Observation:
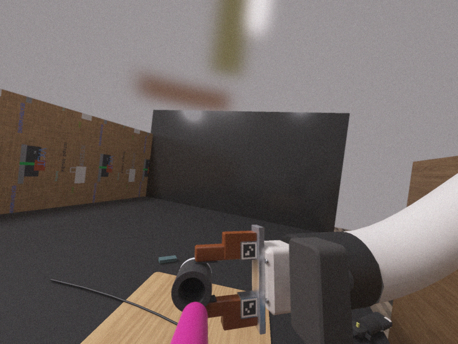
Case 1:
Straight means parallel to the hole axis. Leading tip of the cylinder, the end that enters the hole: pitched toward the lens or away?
Away
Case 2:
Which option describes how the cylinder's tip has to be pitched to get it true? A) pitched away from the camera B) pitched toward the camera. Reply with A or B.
B
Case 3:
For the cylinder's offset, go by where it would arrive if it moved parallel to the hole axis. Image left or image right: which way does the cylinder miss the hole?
Image right
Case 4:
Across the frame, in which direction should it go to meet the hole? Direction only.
left
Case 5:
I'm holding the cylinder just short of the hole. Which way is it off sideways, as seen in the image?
Right.
